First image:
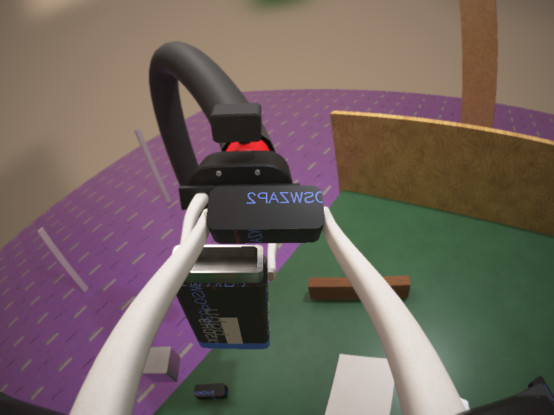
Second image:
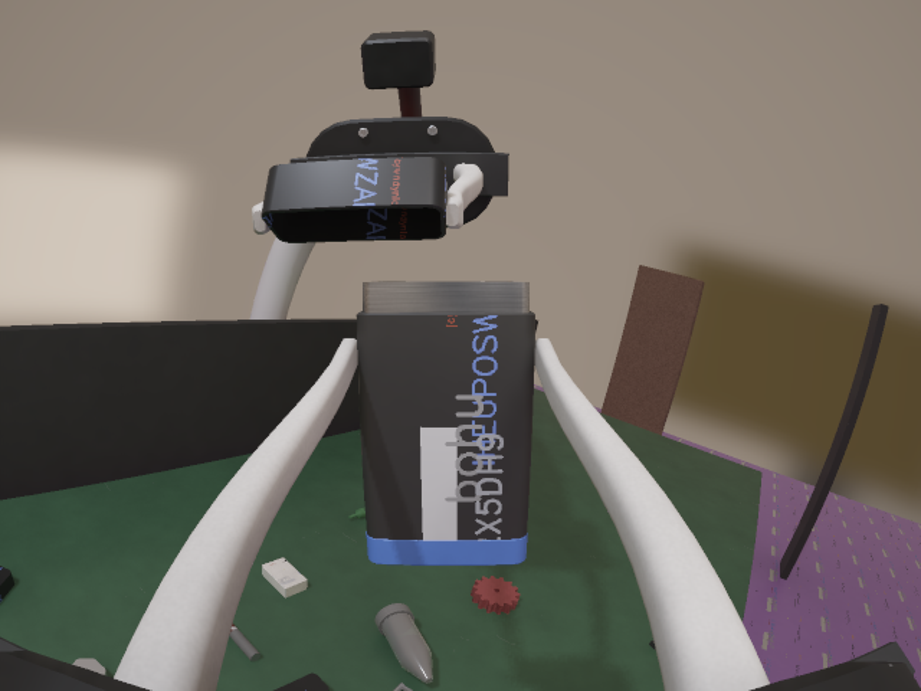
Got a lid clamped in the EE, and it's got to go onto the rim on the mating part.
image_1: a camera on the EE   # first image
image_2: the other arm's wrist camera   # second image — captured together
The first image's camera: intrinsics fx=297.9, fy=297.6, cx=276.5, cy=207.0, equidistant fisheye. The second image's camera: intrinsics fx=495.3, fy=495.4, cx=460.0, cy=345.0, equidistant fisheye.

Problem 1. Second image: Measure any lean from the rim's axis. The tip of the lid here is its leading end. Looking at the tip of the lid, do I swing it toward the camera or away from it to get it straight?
Away

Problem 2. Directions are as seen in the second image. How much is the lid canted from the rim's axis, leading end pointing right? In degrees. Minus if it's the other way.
-2

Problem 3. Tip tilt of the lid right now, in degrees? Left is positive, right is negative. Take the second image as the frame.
+2°

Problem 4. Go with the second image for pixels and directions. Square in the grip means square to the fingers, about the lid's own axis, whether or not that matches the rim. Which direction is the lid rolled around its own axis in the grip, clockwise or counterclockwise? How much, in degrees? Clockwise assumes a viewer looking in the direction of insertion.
0°

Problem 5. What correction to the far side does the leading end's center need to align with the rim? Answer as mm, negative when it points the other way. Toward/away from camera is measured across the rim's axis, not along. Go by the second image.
+5.9
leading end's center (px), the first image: [266, 222]
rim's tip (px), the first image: [215, 258]
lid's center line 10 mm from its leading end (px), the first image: [265, 212]
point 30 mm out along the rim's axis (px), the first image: [206, 212]
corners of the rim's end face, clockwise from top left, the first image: [174, 245], [263, 244], [263, 272], [167, 271]
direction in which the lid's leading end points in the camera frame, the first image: [-0.01, 0.51, 0.86]
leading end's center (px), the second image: [354, 225]
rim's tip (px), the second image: [446, 281]
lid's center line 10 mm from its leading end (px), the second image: [357, 194]
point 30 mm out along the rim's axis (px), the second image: [446, 179]
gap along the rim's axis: 15.8 mm
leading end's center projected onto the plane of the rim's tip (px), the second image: [354, 282]
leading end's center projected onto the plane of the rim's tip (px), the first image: [266, 245]
